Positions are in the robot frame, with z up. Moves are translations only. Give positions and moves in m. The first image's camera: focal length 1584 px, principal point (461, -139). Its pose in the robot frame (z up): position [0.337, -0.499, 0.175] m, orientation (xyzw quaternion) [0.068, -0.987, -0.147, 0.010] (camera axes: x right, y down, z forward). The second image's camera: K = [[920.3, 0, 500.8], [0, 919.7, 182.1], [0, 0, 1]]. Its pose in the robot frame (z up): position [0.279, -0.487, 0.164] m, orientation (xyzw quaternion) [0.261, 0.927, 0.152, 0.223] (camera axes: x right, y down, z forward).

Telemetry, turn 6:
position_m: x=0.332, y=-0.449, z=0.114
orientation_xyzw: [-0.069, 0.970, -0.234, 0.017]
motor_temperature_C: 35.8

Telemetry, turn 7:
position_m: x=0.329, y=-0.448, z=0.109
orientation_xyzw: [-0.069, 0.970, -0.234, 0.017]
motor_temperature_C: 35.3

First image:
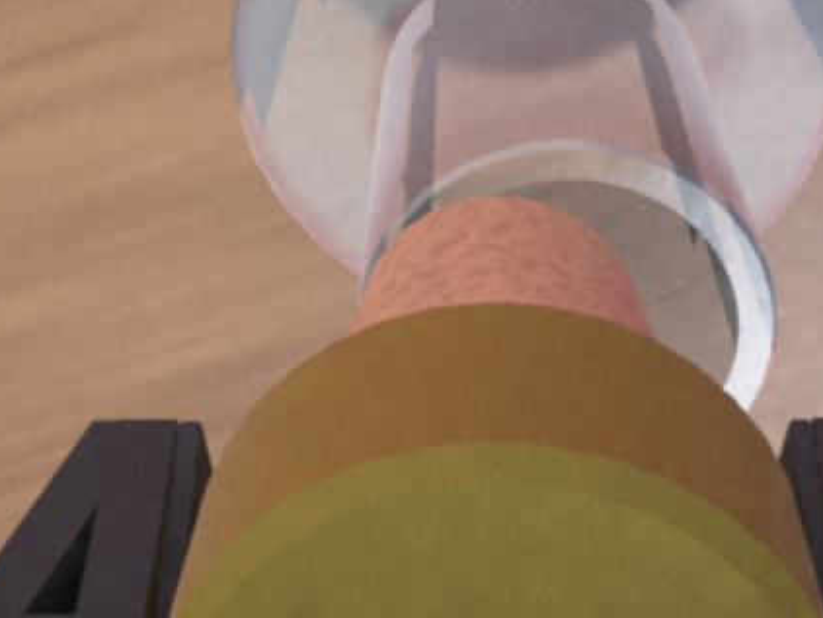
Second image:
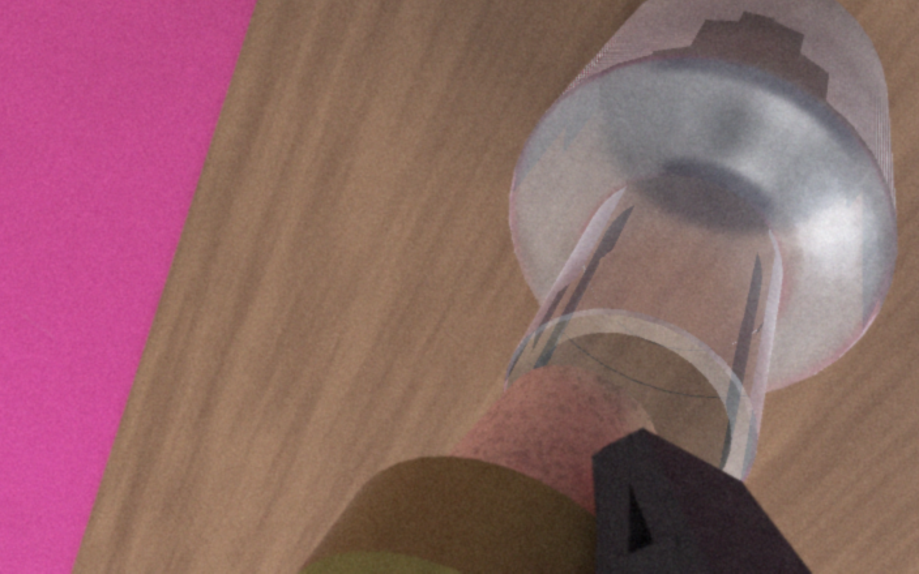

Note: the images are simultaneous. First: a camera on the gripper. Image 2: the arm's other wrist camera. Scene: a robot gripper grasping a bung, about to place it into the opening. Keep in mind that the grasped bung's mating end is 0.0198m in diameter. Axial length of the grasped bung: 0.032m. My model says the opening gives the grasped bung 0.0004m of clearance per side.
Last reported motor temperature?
35.3 C
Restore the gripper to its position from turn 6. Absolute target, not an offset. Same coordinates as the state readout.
x=0.332, y=-0.449, z=0.114
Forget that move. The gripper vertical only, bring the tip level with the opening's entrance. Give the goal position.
x=0.329, y=-0.448, z=0.107
